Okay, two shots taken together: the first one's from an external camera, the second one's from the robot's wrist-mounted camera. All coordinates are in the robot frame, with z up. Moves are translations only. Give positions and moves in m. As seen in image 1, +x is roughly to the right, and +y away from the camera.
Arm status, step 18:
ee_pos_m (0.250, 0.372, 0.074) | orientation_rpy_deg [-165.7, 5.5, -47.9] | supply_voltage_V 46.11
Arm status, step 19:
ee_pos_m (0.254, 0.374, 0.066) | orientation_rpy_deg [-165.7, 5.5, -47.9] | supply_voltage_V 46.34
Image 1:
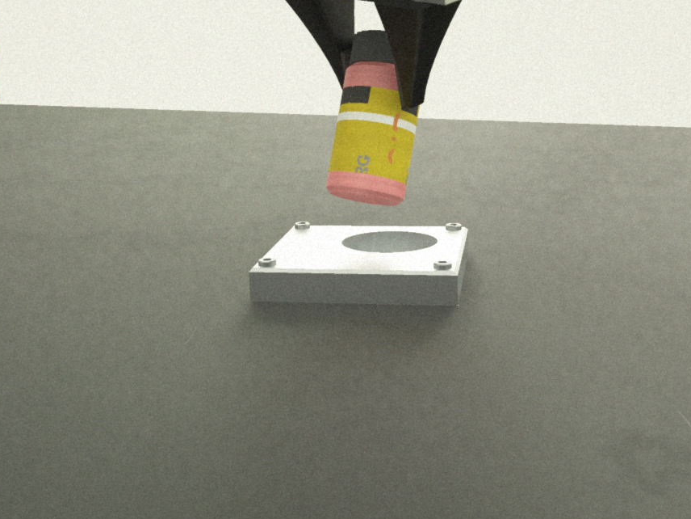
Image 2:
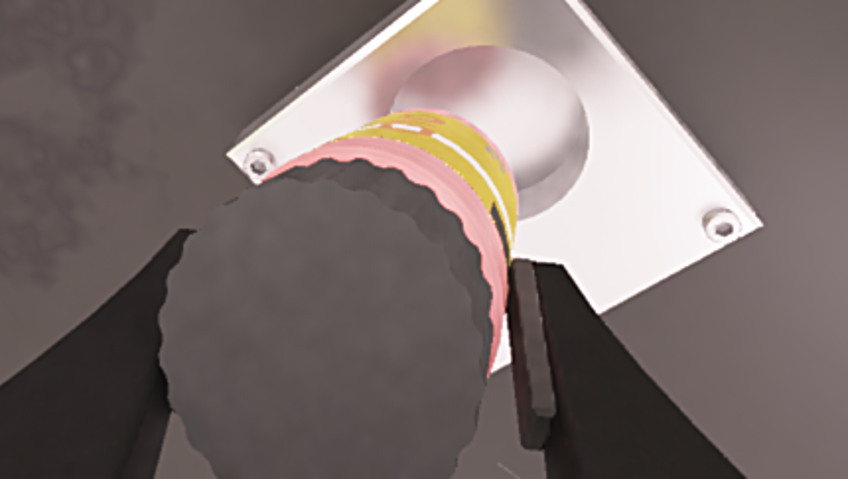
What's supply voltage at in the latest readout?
46.34 V

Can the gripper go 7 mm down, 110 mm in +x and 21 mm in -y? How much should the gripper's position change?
(0.110, -0.021, -0.007)

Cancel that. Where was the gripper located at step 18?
(0.250, 0.372, 0.074)
